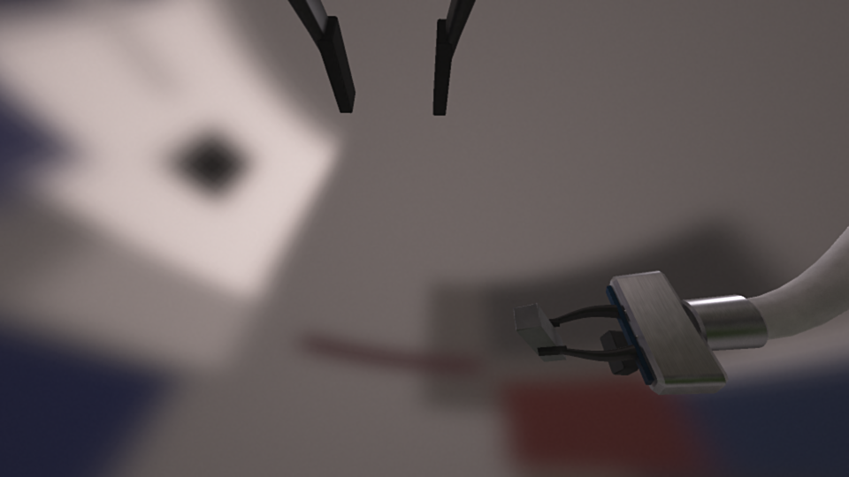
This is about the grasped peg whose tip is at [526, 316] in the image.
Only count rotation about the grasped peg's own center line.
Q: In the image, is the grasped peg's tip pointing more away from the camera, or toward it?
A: toward
